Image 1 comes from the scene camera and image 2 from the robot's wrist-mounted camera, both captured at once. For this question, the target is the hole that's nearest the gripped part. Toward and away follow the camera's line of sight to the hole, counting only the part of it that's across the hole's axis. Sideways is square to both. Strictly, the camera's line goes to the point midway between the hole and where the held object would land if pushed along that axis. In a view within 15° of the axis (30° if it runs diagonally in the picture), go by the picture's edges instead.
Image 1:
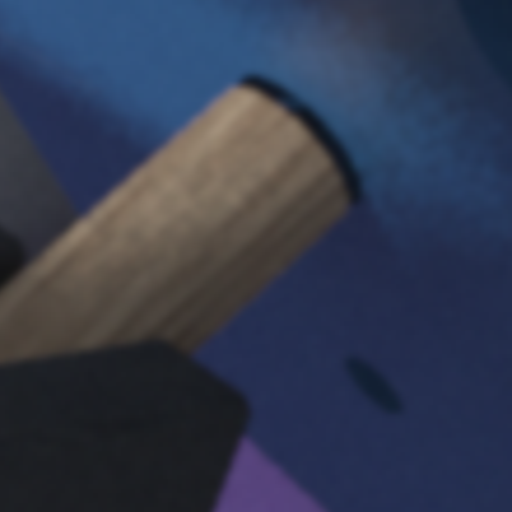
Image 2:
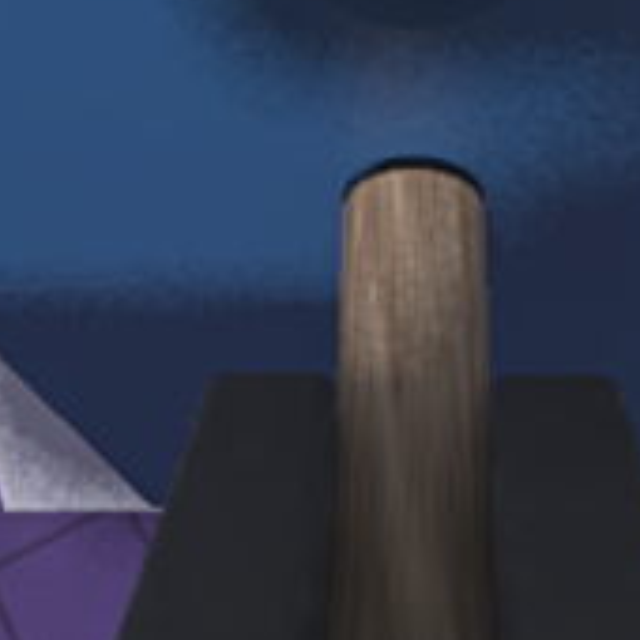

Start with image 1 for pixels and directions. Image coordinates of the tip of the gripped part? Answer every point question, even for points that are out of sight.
(285, 153)
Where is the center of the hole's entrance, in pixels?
(300, 140)
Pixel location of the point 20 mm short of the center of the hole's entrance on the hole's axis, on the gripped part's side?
(101, 319)
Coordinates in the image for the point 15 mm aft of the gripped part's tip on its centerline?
(137, 287)
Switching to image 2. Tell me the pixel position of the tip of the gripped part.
(414, 213)
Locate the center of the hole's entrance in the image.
(413, 199)
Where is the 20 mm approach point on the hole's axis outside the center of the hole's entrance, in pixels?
(412, 399)
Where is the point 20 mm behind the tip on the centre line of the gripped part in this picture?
(413, 415)
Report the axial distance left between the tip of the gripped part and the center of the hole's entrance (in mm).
1.5
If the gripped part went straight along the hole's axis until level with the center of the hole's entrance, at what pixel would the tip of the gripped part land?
(414, 199)
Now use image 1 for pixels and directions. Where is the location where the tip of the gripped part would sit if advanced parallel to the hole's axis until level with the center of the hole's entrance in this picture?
(300, 140)
